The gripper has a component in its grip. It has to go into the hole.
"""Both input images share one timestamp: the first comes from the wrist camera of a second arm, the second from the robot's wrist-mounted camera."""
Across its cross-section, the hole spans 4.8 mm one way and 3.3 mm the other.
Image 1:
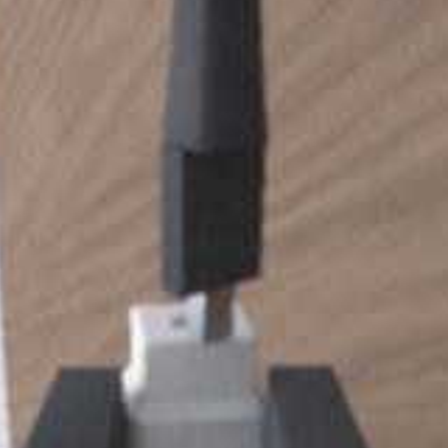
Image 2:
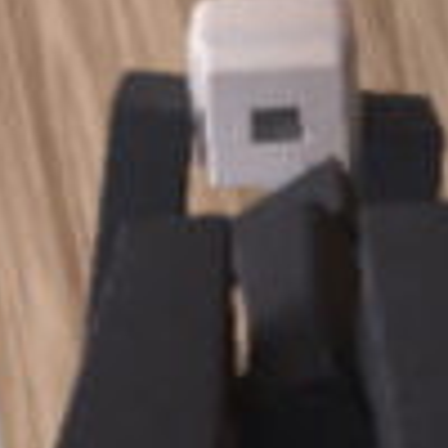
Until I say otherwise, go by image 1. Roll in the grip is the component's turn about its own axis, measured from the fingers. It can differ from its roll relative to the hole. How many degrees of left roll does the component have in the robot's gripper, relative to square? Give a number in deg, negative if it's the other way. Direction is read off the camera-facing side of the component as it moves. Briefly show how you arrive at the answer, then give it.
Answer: Across its leading end, its midline runs from [195, 342] to [225, 333]
Square in the fingers, that would run from [191, 338] to [229, 336]
So it's rolled about 29° right
=> -29
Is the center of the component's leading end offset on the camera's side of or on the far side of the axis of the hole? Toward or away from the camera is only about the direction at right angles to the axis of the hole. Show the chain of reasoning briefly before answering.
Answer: Image 1: leading end at [210, 337], hole at [193, 321]
Image 2: leading end at [292, 180], hole at [277, 126]
Let g be the gap along the axis, d the offset away from image 1's camera, and s the offset to the right in image 1
s ≈ 1.9 mm
In image 1 it looks -1.7 mm out along the axis: 0.92 g + 0.38 d = -1.7
In image 2 it looks 5.0 mm out along the axis: 0.28 g - 0.95 d + 0.13 s = 5.0
Solving: g = 0.2 mm, d = -4.9 mm
=> camera's side
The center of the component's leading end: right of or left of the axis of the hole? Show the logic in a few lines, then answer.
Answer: Leading end at [210, 337], hole at [193, 321]
Gap along the axis ≈ 0.2 mm
Pushed straight in, it lands at [210, 338]
Its miss has a component of 17.1 px right
Scale that way ≈ 9.04 px/mm
Offset = 17.1 / 9.04 = 1.9 mm
=> right
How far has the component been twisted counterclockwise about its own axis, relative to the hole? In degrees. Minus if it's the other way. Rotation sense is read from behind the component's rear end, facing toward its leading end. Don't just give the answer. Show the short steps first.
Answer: Across its leading end, its midline runs from [195, 342] to [225, 333]
Matched to the hole, that would run from [191, 338] to [229, 336]
So it's rolled about 29° counterclockwise
=> +29
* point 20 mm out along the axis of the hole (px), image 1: [196, 143]
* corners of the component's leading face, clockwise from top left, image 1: [187, 338], [218, 329], [233, 337], [203, 346]
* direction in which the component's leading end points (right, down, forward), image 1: [-0.01, 0.87, 0.50]
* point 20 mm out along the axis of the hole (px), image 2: [279, 194]
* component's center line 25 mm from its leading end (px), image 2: [297, 274]
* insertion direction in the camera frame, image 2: [-0.02, -0.37, 0.93]
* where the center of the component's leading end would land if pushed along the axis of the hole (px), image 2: [292, 179]
